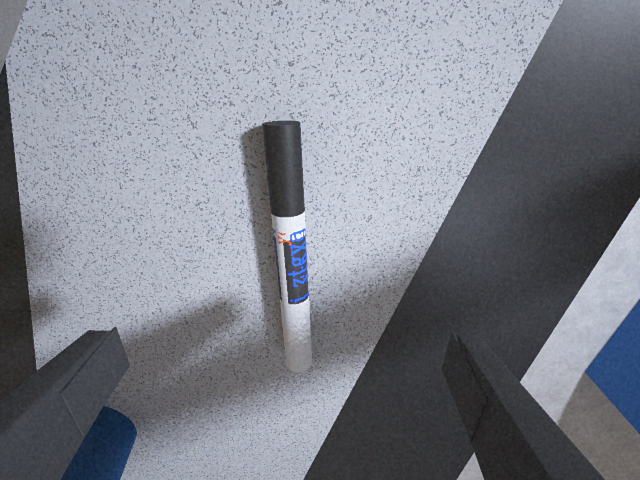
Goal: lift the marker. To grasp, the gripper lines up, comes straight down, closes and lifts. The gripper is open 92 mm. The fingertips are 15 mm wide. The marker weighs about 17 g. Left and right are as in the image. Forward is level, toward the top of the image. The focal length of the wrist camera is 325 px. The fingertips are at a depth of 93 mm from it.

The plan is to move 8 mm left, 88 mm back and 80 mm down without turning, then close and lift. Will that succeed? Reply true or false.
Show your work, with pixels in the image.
Open fingertips: [219, 356] and [366, 357]
Their height above the table: 5 mm
Way in: clear.
The fingers overlap it by 11 mm from their tips.
Width at the pads: 15 mm
Once gripped, the pads press on it head-on.
Weight: about 17 g
Center of mass: [292, 264], 68 mm horizontally from the middle of where it's gripped
The pads can hold that.
Answer: true

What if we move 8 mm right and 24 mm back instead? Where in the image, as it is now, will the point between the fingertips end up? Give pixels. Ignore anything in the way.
[314, 405]

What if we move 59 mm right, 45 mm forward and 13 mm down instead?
[509, 184]

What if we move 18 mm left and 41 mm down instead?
[249, 270]

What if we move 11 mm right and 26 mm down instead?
[323, 294]

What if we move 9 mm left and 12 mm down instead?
[260, 319]
